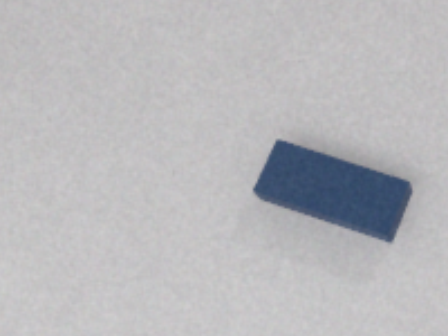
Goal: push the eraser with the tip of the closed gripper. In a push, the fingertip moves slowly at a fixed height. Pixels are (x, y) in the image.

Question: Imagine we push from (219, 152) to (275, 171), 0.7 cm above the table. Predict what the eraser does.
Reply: It slides along with almost no turn.
